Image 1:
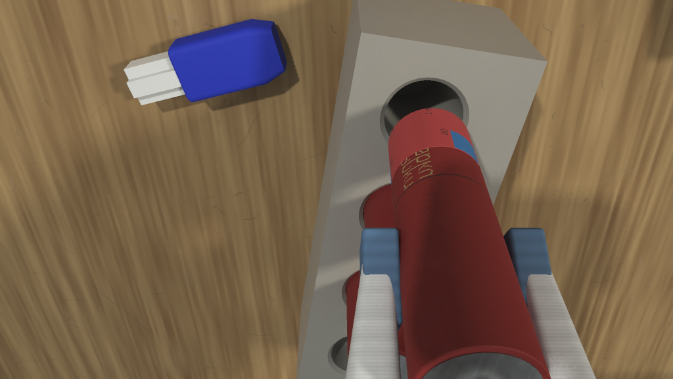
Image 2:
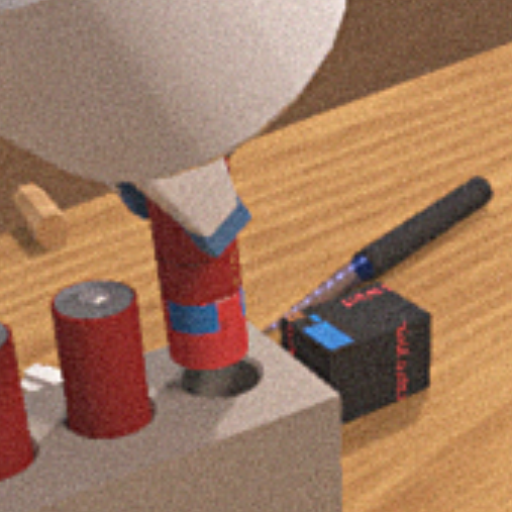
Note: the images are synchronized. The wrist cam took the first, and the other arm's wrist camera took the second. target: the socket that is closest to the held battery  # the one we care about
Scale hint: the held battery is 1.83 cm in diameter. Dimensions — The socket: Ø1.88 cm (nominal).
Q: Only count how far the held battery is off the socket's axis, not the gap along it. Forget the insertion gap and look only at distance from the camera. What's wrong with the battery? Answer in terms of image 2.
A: Too close to the camera.

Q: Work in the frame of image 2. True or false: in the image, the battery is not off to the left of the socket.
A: False

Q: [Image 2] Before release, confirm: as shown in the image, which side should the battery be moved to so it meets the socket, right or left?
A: Right

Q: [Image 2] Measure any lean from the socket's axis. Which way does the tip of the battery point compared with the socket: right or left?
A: Right

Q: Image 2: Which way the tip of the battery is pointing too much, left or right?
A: It points too much to the right.

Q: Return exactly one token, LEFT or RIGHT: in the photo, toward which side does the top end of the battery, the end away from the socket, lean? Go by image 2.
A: LEFT
